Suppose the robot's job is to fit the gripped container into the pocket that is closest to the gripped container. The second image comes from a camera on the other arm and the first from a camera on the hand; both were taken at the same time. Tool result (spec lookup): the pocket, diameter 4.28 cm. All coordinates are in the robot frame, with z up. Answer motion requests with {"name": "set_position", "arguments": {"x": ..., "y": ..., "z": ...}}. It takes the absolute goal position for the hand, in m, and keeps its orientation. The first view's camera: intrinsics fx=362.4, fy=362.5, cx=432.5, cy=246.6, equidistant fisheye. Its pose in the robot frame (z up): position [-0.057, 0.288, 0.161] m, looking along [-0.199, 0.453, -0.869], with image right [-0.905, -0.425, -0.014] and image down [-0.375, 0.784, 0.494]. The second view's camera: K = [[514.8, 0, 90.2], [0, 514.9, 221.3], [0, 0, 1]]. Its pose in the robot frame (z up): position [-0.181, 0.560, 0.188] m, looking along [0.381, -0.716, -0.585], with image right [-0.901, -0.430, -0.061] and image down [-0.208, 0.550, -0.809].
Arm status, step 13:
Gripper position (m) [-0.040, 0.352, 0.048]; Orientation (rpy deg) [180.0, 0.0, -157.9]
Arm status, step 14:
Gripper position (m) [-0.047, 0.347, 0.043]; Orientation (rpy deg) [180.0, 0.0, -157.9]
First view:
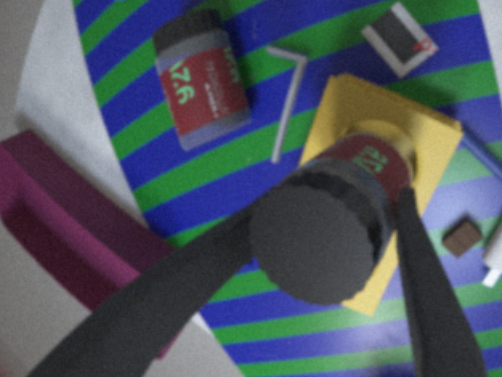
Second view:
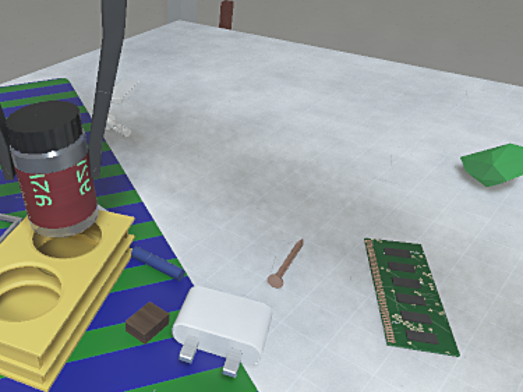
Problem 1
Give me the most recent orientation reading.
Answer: [180.0, 0.0, -157.9]

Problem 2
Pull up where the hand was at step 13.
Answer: [-0.040, 0.352, 0.048]

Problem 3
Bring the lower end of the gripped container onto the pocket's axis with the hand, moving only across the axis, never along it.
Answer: {"name": "set_position", "arguments": {"x": -0.046, "y": 0.346, "z": 0.043}}

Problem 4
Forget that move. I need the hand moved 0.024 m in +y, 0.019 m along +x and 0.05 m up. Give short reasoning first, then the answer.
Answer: Now at [-0.047, 0.347, 0.043]
Move by [0.019, 0.024, 0.050]
x: -0.047 + 0.019 = -0.028
y: 0.347 + 0.024 = 0.371
z: 0.043 + 0.050 = 0.093
Answer: {"name": "set_position", "arguments": {"x": -0.028, "y": 0.371, "z": 0.093}}
